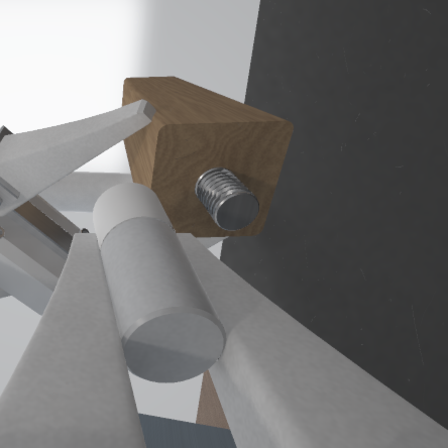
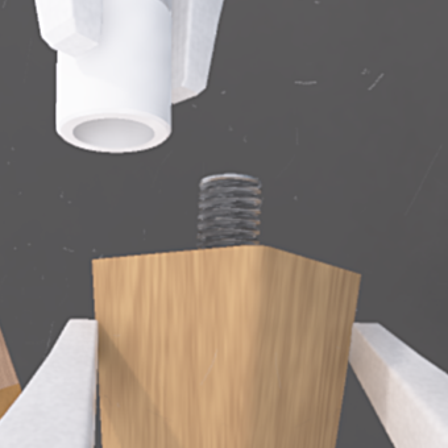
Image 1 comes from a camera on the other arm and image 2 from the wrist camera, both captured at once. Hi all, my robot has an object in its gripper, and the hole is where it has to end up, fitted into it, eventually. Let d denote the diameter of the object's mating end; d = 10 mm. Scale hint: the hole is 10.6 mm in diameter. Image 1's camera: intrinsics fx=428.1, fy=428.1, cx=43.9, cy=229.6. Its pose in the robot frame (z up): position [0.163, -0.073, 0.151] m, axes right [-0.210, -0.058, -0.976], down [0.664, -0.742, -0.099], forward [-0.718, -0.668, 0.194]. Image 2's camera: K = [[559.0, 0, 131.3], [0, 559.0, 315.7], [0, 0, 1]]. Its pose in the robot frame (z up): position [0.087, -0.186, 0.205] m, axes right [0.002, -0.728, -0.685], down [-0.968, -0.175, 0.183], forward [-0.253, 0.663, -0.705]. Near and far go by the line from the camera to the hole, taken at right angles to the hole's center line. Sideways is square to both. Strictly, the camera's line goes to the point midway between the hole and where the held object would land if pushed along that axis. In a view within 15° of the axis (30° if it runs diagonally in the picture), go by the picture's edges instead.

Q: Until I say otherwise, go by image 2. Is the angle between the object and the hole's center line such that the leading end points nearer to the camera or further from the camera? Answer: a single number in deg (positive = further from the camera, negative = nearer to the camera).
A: +0.5

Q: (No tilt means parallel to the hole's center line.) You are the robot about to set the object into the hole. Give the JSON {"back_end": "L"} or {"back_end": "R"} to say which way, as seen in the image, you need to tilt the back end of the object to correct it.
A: {"back_end": "R"}

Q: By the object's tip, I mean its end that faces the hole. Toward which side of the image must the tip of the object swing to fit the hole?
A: Left

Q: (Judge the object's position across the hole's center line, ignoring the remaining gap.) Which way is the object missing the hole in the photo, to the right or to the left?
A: It's missing it to the right.

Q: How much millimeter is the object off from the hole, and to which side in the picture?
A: 16.5 mm to the right

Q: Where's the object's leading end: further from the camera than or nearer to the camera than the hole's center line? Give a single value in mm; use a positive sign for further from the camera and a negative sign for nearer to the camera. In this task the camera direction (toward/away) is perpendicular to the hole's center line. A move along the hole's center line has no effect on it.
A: +18.1
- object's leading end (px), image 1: (237, 212)
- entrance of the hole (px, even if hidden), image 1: (126, 212)
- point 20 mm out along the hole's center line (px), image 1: (113, 175)
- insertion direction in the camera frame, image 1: [0.00, 0.51, -0.86]
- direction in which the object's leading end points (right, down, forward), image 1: [0.03, 0.54, -0.84]
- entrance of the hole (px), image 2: (113, 134)
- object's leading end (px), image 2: (230, 182)
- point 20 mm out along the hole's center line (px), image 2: (111, 290)
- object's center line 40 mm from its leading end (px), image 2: (218, 437)
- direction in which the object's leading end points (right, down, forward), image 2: [0.05, -1.00, 0.04]
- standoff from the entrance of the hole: 1.3 mm
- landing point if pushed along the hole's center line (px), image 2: (230, 174)
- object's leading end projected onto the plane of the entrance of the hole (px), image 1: (239, 215)

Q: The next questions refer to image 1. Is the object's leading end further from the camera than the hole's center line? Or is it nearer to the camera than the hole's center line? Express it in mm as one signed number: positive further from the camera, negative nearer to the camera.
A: +14.2
